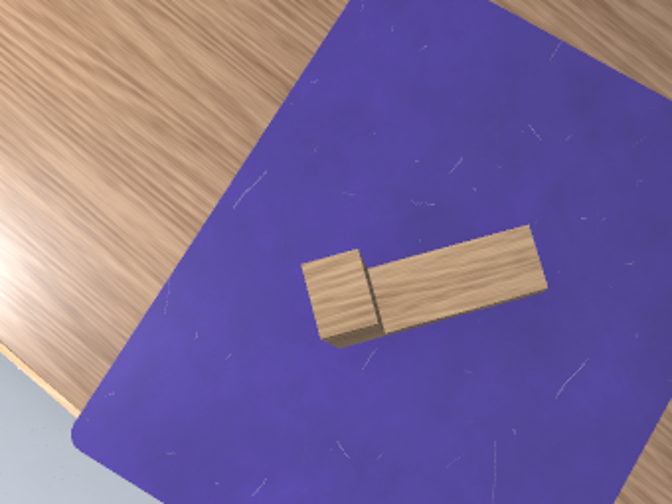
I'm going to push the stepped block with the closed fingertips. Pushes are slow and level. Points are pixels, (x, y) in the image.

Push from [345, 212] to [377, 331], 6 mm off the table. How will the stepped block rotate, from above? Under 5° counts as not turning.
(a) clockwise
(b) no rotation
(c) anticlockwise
c
